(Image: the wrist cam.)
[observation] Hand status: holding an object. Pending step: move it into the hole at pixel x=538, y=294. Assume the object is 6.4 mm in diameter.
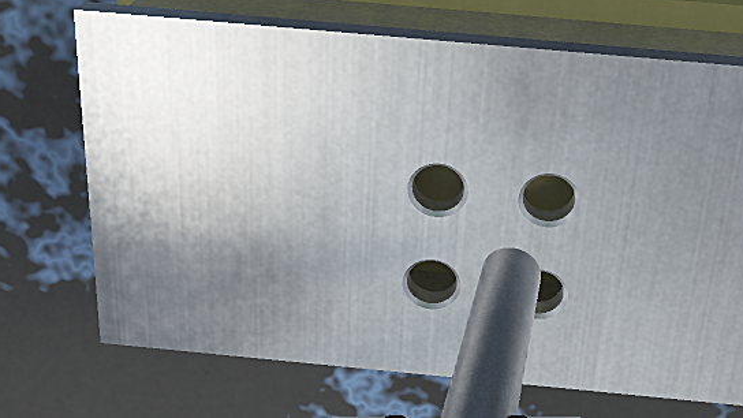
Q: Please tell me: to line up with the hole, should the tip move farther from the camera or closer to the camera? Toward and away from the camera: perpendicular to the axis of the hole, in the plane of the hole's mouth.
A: farther

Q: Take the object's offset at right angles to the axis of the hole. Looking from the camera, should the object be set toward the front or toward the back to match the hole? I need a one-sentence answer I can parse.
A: It should be set toward the back.

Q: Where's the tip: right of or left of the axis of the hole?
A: left

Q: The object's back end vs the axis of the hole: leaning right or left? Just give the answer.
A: left

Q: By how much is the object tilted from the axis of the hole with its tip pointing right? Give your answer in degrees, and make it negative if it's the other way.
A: 6
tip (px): (511, 273)
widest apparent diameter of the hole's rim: 51 px
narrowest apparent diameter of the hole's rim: 42 px
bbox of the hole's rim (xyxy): [513, 273, 563, 315]
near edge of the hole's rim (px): (538, 273)
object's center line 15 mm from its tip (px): (491, 363)
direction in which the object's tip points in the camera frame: [0.18, -0.35, 0.92]

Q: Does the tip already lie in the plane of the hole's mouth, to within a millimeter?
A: no
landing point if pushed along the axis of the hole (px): (513, 178)
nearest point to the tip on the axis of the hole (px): (540, 405)
